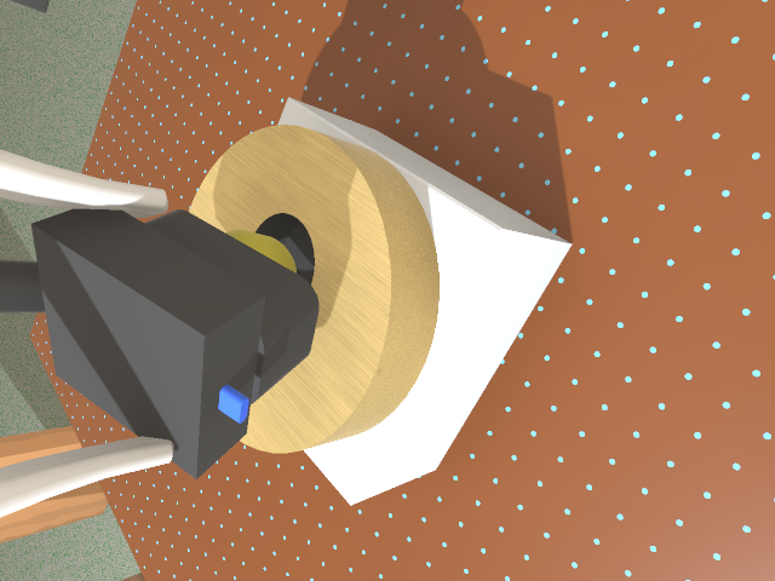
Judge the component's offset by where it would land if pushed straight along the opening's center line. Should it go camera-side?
No.
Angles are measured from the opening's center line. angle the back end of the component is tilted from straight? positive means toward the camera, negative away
+8°
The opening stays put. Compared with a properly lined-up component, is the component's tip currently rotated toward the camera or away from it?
The tip is rotated 8° away from the camera.
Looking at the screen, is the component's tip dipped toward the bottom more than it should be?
No
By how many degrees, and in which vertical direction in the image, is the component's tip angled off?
26° up
